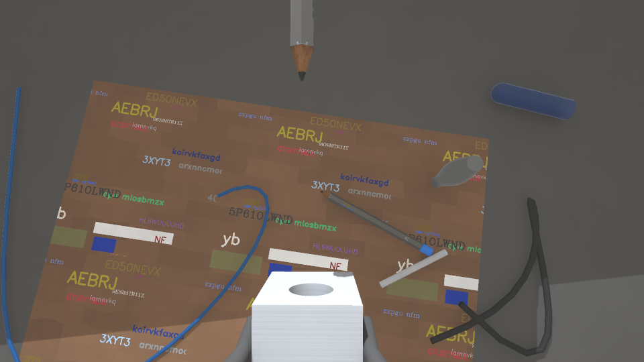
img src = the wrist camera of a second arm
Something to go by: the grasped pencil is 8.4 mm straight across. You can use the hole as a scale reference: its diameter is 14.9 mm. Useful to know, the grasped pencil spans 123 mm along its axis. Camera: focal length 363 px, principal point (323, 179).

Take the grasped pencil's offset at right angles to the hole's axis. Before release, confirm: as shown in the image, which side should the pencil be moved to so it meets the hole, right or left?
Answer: Right
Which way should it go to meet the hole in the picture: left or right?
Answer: Right
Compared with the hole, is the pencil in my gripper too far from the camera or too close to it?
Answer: It's too close to the camera.
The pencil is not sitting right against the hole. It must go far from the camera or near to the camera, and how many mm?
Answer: Far from the camera, by 6.5 mm.
